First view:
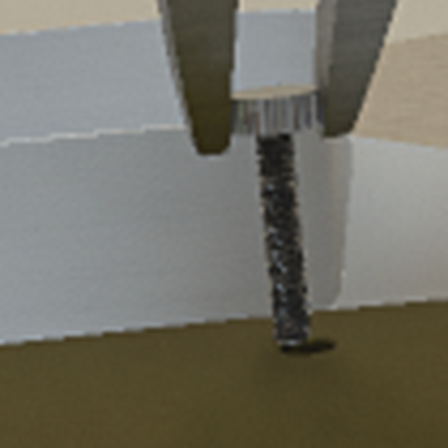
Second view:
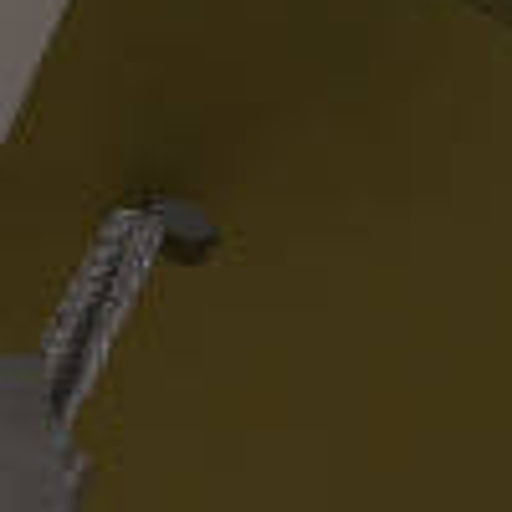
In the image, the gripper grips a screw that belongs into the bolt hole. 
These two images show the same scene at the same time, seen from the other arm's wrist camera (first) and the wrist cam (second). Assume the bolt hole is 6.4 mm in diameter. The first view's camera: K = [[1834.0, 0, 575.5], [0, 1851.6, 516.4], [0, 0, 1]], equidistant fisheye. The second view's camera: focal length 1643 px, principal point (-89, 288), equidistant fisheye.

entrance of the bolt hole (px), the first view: (307, 346)
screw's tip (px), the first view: (292, 339)
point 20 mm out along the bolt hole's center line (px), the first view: (294, 185)
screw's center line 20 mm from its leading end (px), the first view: (277, 179)
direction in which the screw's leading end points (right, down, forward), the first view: [0.05, 0.93, 0.36]
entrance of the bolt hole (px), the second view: (177, 232)
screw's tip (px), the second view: (136, 229)
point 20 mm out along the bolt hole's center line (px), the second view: (99, 403)
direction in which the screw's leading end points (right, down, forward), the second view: [0.42, -0.65, 0.63]
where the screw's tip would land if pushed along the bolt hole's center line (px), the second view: (136, 227)
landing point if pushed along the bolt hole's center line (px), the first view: (292, 340)
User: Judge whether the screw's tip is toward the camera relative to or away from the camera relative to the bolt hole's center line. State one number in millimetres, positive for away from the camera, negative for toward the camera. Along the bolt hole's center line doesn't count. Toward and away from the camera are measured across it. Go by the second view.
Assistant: 1.5
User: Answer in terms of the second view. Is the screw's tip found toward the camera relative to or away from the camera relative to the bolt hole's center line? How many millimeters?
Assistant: away, 1.5 mm
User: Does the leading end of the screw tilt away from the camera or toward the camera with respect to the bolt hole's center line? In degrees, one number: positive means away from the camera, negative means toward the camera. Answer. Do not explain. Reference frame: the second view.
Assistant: 0
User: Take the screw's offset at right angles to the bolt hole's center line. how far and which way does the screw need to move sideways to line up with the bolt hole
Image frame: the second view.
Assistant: 3.2 mm right
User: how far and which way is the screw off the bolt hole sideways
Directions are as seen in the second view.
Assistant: 3.2 mm left
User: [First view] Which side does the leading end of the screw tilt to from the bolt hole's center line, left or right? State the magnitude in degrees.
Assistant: 0°
